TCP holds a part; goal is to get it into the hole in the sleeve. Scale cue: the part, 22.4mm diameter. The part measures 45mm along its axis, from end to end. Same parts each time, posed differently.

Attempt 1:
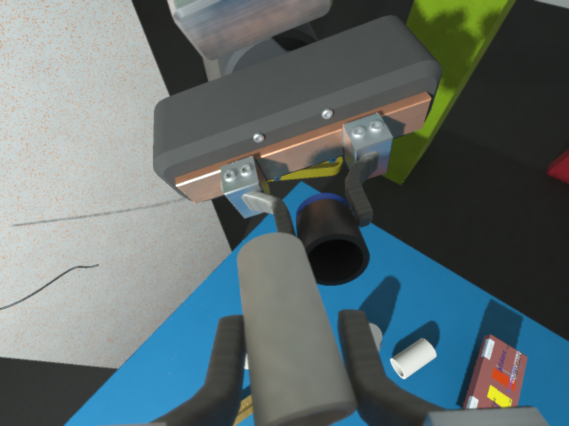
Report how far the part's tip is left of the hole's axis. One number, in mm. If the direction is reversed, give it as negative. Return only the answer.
+22.6
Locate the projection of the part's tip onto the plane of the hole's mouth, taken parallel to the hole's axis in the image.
[271, 232]

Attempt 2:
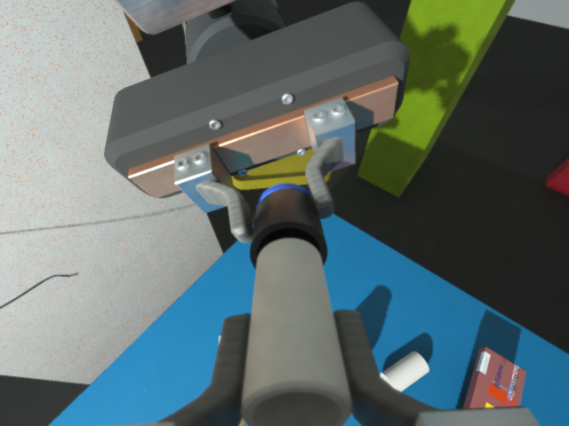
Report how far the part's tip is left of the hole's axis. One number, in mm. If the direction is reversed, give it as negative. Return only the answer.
0.0
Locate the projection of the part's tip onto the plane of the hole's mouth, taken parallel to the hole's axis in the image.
[288, 254]

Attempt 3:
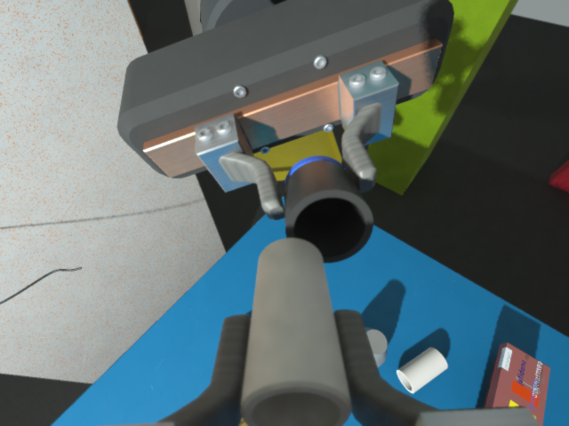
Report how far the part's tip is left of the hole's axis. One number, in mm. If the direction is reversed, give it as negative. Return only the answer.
+14.5
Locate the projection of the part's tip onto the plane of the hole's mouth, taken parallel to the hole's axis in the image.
[290, 263]

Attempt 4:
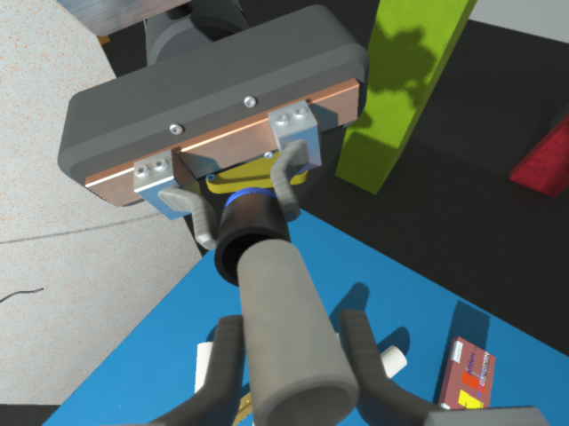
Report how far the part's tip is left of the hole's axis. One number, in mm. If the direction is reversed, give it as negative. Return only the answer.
-5.4
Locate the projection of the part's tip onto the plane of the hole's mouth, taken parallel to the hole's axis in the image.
[269, 258]

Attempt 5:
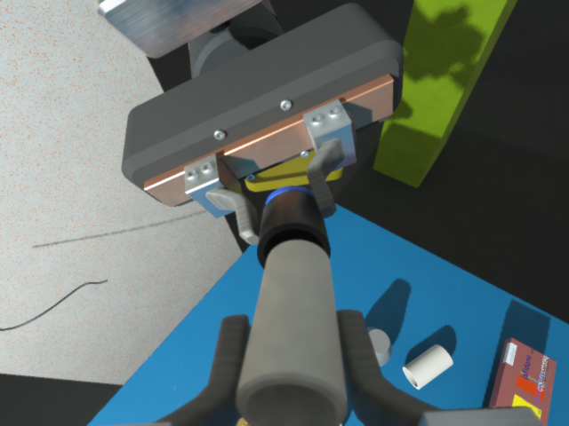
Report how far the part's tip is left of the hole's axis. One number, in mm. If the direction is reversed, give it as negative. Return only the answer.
-1.4
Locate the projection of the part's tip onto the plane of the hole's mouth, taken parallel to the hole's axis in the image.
[297, 249]

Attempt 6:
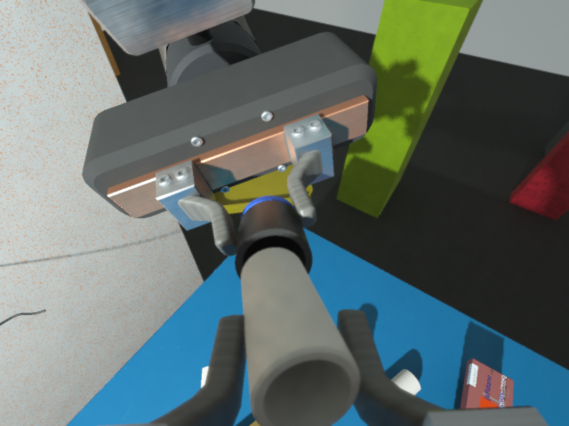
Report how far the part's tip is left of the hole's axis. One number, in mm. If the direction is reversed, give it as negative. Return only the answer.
+1.0
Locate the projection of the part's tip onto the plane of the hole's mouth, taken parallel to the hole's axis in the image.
[272, 269]
